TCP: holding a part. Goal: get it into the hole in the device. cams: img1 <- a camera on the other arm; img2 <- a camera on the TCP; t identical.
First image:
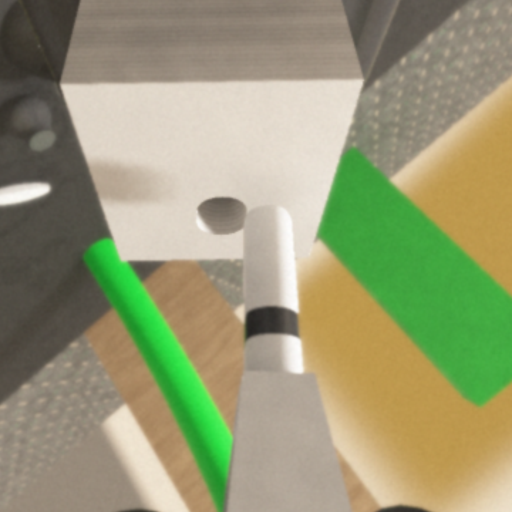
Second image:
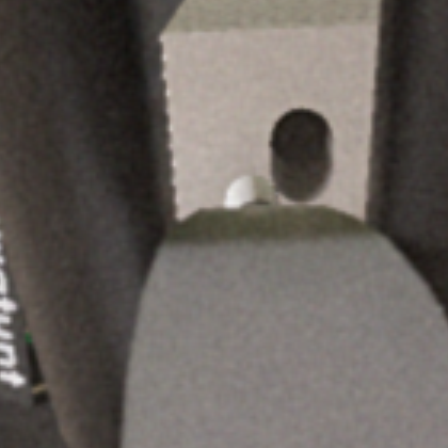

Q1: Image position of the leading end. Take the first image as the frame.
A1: [266, 221]

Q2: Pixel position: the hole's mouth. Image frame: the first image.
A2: [221, 216]

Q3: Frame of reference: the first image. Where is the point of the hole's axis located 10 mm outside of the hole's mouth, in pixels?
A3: [225, 339]

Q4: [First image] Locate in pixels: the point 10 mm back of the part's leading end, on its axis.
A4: [271, 361]

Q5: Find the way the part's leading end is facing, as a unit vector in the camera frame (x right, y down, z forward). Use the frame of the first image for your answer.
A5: [0.03, -0.83, 0.56]

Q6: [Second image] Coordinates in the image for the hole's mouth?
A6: [302, 156]

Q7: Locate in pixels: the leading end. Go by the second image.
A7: [253, 215]

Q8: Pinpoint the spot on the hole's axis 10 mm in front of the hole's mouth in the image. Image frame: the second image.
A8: [307, 195]

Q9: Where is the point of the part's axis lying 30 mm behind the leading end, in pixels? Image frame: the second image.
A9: [276, 394]

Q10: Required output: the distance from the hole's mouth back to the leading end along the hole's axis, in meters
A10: 0.0023 m

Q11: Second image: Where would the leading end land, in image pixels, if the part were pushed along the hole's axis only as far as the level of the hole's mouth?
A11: [253, 205]

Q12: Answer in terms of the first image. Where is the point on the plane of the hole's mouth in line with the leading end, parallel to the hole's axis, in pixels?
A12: [263, 195]

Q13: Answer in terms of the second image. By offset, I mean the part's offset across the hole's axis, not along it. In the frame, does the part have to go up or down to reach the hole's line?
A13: It has to go up in the frame.

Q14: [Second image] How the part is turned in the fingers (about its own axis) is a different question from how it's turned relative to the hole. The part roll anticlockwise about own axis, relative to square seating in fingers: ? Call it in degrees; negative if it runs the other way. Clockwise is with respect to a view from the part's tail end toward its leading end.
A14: 0

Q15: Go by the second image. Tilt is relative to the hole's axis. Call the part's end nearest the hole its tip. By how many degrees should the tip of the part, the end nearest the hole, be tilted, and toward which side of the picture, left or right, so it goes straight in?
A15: 2° to the right

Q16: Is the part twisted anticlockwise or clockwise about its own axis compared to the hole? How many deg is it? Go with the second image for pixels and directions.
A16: clockwise, 1 degree

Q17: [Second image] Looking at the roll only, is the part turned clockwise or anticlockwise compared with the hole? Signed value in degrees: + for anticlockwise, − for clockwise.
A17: -1

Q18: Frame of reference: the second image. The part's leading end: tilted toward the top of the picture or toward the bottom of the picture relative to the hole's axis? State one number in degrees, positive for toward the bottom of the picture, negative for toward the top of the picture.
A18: 1

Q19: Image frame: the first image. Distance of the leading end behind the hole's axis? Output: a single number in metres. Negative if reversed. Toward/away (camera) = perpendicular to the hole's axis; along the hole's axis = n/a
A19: -0.0026

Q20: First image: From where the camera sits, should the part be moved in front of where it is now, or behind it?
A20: behind
